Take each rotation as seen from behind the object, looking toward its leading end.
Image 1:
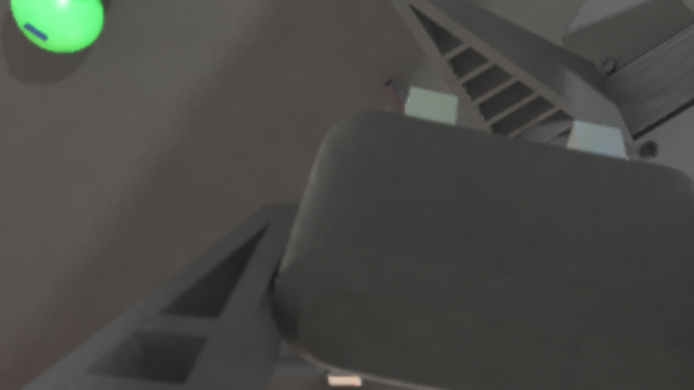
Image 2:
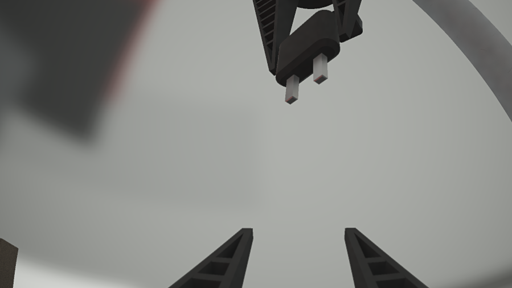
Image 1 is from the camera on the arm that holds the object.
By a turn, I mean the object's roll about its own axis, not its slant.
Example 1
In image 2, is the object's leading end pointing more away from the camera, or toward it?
Toward
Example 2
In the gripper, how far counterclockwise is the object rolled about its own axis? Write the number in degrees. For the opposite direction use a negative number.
-13
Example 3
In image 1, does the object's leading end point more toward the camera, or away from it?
Away
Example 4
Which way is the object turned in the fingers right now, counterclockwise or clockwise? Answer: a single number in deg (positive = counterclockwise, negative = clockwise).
-13
